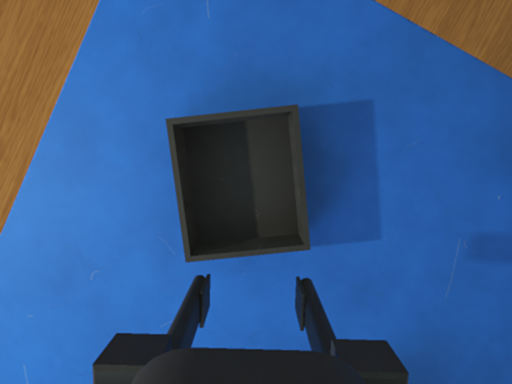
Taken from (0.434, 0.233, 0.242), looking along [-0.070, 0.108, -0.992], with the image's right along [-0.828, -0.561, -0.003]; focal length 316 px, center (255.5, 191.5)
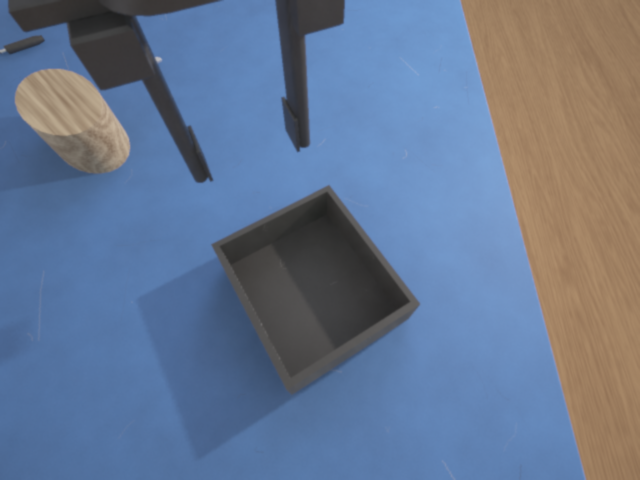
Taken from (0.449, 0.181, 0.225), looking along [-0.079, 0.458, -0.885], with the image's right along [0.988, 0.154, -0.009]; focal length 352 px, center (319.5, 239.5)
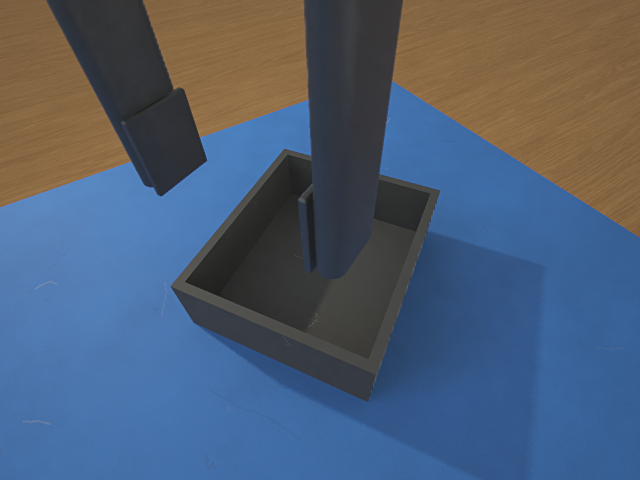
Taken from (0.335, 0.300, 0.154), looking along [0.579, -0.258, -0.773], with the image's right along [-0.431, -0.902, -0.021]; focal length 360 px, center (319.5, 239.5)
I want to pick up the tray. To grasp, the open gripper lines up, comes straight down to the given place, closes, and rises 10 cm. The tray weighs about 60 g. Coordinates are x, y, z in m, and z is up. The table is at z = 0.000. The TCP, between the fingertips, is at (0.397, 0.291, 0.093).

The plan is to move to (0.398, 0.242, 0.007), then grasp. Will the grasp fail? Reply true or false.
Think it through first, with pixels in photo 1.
Open fingertips: (261, 187) and (317, 188)
Their height above the table: 0.007 m
Way in: clear.
The fingers overlap it by 0.025 m from their tips.
Width at the pads: 0.005 m
Once gripped, the pads press on it head-on.
Weight: about 60 g
Center of mass: (241, 182), 0.042 m horizontally from the middle of where it's gripped
The pads can hold that.
Answer: false
